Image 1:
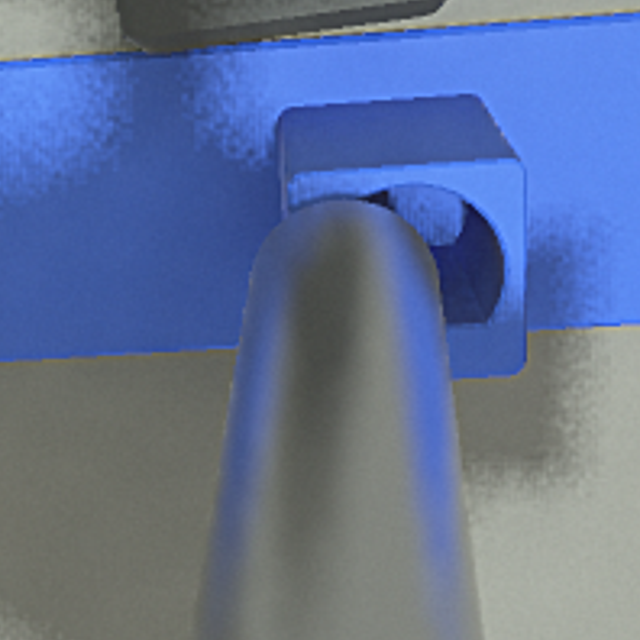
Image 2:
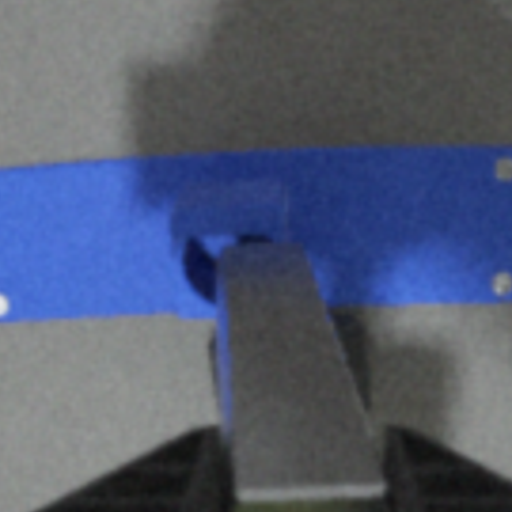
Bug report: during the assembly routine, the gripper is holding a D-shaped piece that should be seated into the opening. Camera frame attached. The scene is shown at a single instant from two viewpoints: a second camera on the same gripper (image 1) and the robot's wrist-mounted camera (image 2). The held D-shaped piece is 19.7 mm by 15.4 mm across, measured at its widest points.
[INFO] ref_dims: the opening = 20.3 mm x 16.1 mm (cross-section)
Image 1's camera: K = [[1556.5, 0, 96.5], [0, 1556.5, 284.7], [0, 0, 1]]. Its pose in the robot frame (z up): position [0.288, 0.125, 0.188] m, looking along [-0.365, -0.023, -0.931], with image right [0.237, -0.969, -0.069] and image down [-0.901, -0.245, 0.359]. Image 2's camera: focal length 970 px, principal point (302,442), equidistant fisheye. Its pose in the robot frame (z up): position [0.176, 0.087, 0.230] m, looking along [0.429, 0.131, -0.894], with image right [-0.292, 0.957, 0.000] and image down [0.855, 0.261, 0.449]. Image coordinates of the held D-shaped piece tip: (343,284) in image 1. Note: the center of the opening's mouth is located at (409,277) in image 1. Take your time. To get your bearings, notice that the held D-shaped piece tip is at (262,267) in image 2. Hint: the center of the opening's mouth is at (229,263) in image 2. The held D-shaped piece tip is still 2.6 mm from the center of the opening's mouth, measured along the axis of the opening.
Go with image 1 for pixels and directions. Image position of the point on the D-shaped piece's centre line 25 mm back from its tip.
(341,387)
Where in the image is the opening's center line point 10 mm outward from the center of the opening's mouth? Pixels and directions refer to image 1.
(420,312)
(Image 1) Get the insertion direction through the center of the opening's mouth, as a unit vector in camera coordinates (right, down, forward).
[0.07, -0.36, 0.93]
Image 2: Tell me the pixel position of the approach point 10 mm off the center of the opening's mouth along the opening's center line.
(226,276)
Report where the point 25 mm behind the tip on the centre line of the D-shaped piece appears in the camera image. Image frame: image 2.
(268,303)
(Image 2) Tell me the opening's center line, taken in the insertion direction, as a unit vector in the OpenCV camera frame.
[0.00, -0.45, 0.89]
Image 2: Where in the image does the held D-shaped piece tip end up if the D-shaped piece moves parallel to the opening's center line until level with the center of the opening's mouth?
(262,264)
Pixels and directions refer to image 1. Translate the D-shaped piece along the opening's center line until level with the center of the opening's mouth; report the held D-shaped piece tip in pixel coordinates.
(341,276)
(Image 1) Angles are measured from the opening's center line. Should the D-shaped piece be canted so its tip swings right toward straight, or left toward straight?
Left
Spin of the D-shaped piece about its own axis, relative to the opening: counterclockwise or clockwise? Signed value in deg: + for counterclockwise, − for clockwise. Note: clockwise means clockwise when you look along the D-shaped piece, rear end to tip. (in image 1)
-2
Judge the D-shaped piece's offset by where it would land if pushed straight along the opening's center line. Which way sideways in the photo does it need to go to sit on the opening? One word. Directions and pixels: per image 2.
left
